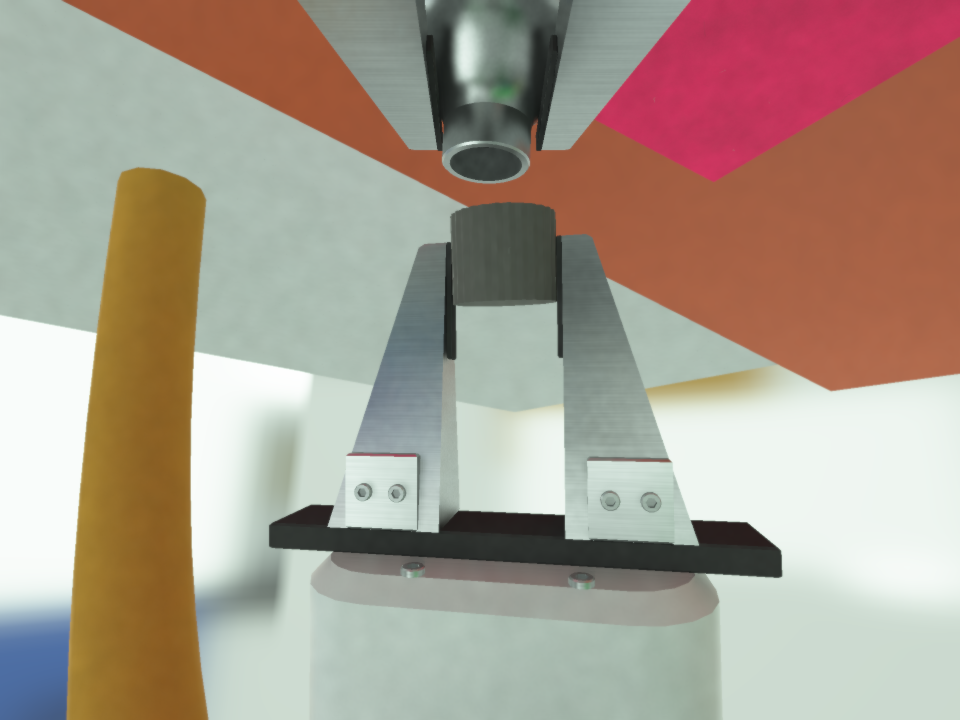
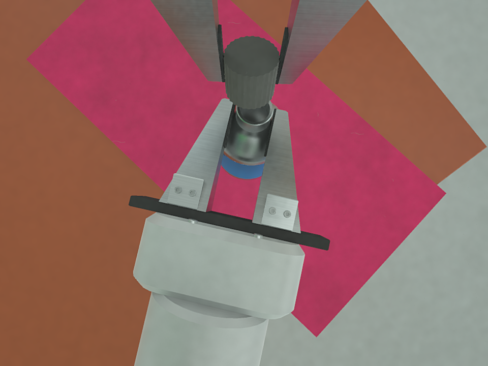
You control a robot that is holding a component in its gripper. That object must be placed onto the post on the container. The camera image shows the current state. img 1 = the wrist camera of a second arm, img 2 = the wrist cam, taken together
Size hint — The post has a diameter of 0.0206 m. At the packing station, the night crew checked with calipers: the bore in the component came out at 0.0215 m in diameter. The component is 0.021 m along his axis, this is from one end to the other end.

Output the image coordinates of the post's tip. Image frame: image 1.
[485, 165]

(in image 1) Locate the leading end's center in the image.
[502, 215]

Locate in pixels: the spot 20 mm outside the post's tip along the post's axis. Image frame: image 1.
[482, 248]

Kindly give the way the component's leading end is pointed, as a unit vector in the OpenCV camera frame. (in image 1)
[-0.03, -1.00, -0.06]

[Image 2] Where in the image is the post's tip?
[254, 108]

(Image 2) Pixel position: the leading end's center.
[249, 89]

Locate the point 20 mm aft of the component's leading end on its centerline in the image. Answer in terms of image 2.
[251, 56]

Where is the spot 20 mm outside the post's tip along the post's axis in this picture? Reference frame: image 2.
[259, 85]

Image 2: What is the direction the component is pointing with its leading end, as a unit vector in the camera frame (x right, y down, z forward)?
[-0.02, 0.39, 0.92]

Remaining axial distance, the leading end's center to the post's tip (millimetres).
10.8 mm

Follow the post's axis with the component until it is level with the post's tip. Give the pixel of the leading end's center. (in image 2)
[248, 101]

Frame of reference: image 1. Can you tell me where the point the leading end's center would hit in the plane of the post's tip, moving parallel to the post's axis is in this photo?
[504, 172]

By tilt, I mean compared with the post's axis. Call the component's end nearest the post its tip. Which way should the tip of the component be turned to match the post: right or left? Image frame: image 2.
Left

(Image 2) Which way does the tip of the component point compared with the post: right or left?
Right

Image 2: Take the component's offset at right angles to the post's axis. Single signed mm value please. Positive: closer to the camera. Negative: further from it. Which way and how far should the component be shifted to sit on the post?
3.4

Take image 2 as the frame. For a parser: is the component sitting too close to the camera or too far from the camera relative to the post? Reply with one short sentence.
It is too far from the camera.

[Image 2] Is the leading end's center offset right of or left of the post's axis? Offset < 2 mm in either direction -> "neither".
Left

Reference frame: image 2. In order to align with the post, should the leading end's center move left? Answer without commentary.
No

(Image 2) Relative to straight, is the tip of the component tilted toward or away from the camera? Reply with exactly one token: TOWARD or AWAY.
TOWARD

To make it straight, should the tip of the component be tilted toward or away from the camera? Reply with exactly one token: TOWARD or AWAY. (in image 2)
AWAY
